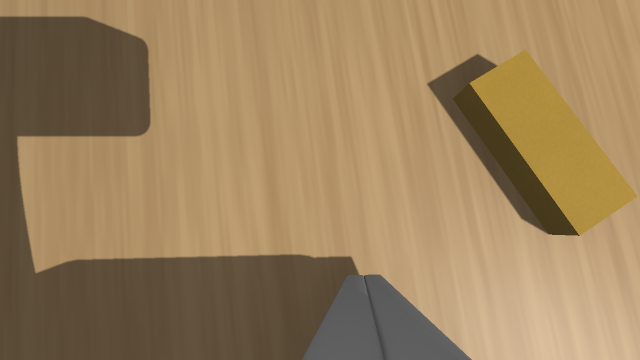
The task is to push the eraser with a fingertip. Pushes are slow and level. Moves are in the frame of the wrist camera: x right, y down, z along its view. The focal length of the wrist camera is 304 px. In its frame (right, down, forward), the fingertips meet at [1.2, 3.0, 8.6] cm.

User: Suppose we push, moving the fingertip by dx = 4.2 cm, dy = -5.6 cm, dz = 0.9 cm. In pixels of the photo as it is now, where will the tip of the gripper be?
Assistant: [493, 96]

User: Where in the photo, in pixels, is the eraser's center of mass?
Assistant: [537, 143]

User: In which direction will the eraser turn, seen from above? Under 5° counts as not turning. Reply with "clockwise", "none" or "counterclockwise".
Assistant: clockwise
